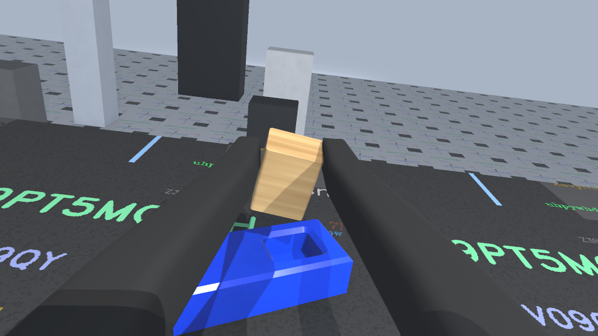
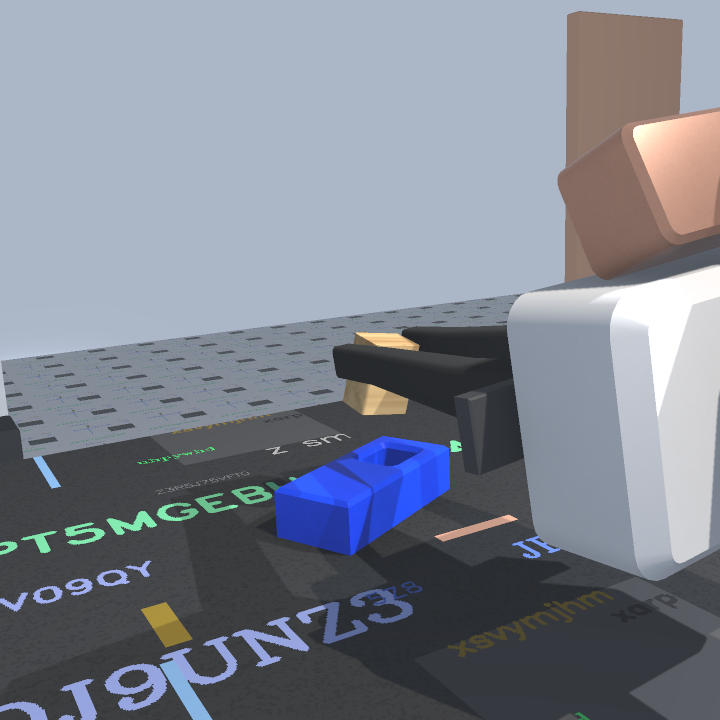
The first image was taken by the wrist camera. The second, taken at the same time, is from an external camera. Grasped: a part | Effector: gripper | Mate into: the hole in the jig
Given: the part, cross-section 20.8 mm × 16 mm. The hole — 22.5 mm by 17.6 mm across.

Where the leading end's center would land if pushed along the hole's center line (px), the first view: [272, 247]
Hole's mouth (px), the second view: [388, 453]
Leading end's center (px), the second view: [374, 407]
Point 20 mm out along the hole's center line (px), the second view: [386, 406]
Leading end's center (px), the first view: [277, 202]
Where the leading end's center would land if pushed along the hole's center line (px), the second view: [376, 460]
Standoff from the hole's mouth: 22.0 mm
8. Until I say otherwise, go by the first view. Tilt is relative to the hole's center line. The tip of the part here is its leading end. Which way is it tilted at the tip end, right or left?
left
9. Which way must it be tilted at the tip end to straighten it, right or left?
right
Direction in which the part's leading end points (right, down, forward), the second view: [-0.18, 0.95, 0.27]
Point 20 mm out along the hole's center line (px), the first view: [298, 203]
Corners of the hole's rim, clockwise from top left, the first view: [262, 235], [307, 228], [324, 250], [276, 260]
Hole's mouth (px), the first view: [293, 243]
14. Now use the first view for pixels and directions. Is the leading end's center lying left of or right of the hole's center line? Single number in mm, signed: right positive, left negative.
-8.4
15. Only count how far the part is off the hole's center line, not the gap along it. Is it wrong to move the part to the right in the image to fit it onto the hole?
No
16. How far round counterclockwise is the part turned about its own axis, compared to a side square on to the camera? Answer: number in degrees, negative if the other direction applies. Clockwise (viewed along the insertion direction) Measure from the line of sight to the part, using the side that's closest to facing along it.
7
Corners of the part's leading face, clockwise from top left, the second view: [341, 400], [384, 399], [406, 413], [362, 415]
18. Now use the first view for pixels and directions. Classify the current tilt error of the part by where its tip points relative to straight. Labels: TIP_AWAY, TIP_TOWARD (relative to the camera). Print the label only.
TIP_AWAY
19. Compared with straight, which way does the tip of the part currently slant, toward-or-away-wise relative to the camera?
Away from the camera
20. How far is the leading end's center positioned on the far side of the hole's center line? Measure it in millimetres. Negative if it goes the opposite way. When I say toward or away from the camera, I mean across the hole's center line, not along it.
-4.5
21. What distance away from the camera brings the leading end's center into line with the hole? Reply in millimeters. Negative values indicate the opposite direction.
4.5
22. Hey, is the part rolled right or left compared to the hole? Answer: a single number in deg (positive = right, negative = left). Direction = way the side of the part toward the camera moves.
-24
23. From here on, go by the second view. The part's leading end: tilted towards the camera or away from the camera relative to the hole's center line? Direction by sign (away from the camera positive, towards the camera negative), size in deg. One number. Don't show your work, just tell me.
4
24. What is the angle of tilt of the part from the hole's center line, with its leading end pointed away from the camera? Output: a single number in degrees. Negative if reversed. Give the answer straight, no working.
4
